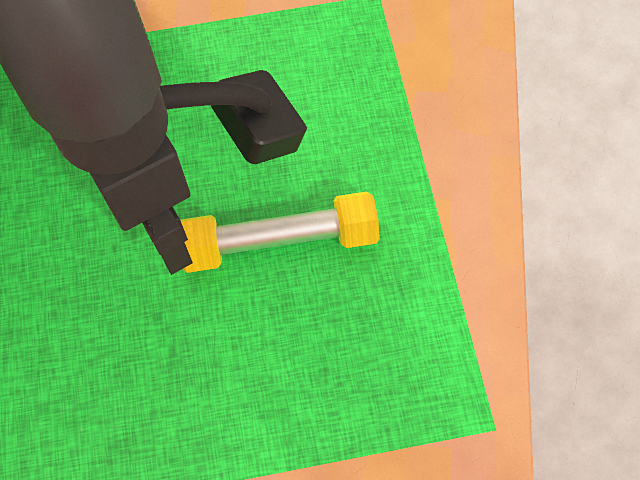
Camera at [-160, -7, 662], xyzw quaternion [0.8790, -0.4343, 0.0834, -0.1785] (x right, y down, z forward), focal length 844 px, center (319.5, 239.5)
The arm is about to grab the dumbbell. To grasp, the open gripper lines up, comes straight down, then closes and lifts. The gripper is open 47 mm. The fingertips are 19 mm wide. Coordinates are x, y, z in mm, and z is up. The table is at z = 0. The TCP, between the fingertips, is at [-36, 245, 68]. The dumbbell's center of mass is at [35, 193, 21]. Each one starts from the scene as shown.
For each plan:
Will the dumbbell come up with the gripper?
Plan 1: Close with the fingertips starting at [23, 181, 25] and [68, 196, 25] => No.
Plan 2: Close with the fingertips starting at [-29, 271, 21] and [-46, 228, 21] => No.
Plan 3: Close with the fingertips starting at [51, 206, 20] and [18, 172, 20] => Yes.
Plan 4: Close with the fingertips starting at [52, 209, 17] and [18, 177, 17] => Yes.
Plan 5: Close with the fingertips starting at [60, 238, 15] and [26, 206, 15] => No.
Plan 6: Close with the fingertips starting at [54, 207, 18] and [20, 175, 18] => Yes.
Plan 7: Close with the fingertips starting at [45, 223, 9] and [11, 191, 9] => Yes.
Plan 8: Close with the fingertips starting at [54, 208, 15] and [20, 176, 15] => Yes.
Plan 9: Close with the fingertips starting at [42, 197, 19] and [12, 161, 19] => No.
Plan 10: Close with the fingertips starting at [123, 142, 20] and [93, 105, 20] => No.
